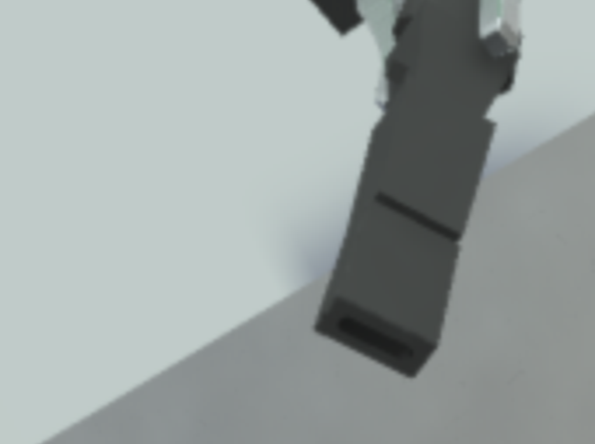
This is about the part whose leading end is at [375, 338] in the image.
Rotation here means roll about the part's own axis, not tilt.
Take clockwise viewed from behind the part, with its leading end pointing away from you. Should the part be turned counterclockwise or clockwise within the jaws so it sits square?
counterclockwise

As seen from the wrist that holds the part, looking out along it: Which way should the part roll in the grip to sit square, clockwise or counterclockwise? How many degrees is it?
23.0° counterclockwise
